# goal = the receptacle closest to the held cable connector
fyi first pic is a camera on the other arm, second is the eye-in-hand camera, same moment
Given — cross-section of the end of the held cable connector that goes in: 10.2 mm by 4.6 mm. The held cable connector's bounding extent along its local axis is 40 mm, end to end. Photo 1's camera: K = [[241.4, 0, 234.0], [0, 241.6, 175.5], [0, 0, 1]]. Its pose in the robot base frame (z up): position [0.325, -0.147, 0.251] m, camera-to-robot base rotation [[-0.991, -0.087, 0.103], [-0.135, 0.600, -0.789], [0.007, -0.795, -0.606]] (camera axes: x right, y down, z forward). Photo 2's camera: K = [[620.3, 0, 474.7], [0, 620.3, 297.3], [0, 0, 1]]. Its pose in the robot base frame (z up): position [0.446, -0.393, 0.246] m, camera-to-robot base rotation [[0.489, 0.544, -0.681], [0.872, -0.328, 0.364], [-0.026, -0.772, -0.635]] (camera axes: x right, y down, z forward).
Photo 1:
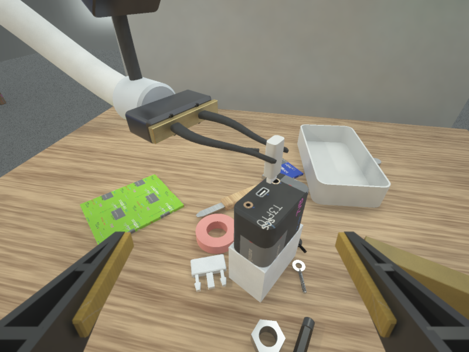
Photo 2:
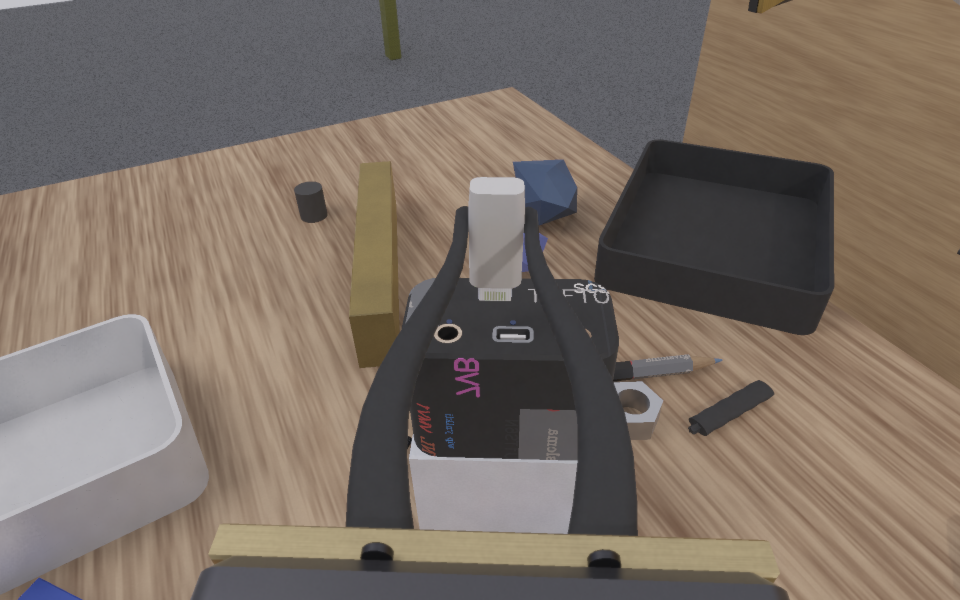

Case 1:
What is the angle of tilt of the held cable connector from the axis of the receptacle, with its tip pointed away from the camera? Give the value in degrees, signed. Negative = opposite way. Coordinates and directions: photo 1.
0.8
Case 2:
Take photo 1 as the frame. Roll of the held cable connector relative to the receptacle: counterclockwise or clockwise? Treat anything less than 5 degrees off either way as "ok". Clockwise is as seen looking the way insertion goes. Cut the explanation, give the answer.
ok
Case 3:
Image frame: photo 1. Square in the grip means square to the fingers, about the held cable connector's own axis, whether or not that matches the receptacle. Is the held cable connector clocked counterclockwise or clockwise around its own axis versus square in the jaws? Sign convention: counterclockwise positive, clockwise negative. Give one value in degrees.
0.0
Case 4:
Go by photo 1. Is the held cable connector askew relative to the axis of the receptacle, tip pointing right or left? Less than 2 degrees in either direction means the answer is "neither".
neither
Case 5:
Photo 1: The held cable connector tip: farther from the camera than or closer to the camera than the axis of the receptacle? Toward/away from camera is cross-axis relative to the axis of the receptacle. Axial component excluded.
farther
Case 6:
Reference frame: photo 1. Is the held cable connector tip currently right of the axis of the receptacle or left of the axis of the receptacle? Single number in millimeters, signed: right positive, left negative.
6
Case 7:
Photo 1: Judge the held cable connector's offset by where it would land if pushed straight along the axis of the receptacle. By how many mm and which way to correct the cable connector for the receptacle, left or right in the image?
6 mm left
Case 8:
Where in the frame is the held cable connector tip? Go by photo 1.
[271, 180]
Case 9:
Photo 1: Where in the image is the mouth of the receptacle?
[262, 192]
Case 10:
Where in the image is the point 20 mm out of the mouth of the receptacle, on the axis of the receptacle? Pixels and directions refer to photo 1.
[264, 174]
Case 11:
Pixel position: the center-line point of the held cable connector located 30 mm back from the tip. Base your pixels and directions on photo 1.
[274, 150]
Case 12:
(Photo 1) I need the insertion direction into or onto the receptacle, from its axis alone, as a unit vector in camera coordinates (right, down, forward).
[-0.01, 0.80, 0.61]
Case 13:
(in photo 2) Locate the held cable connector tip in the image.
[494, 296]
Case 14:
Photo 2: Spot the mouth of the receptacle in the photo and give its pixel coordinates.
[513, 334]
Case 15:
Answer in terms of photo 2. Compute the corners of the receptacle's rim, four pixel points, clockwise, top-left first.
[496, 328], [529, 329], [529, 340], [496, 339]
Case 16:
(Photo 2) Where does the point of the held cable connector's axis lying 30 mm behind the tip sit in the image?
[496, 216]
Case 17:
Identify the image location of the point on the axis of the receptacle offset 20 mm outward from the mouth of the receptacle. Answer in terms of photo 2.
[513, 286]
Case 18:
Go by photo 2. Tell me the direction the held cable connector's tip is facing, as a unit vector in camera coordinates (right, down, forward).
[0.01, 0.77, 0.64]
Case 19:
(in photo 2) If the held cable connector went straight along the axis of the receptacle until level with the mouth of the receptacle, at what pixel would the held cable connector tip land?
[495, 325]
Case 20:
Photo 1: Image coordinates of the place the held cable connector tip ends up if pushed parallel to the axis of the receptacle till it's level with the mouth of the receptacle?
[270, 190]
